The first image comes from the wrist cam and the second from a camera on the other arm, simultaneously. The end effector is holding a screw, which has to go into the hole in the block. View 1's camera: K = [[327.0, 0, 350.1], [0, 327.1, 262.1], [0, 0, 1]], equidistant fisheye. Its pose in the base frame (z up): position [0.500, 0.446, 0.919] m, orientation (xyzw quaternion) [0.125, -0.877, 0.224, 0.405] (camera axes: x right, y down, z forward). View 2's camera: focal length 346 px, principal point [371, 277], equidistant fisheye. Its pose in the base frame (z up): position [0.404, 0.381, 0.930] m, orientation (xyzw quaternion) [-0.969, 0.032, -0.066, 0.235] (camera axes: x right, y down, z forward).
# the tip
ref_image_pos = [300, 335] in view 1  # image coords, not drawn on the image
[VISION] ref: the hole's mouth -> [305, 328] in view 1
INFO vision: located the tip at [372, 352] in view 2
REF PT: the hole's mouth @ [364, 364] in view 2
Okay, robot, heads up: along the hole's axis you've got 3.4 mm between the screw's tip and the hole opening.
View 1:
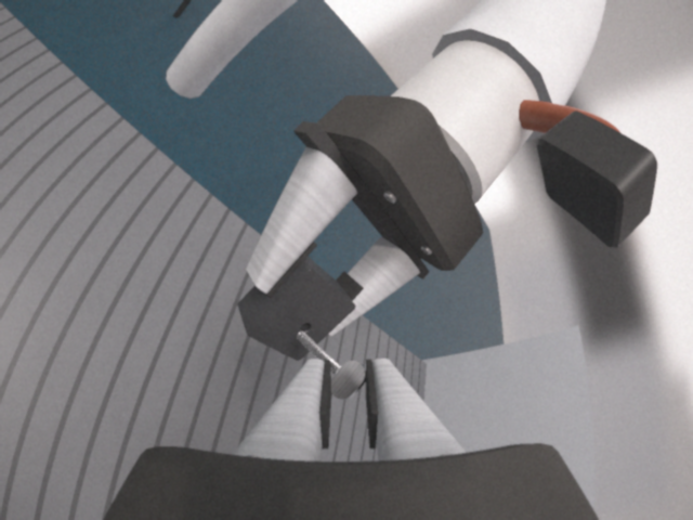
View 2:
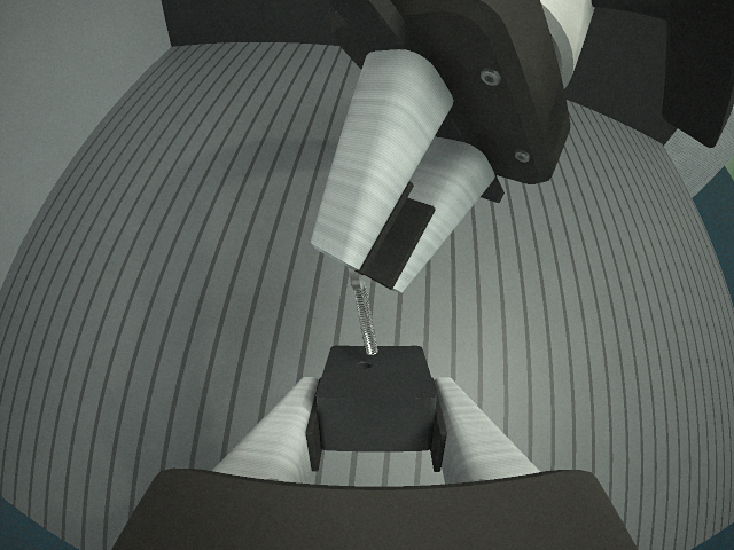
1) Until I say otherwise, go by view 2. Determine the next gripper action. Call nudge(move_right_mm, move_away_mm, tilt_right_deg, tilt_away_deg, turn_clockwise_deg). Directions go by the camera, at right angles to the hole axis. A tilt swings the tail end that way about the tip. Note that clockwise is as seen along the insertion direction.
nudge(-2.4, -2.5, 9, 12, 0)
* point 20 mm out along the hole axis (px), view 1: [325, 362]
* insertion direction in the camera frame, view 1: [-0.45, -0.49, 0.74]
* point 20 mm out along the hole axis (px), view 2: [363, 304]
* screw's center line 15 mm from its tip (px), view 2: [364, 311]
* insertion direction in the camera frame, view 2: [0.00, 0.98, 0.20]
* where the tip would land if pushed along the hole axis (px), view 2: [372, 361]
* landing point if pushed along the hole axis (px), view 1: [297, 329]
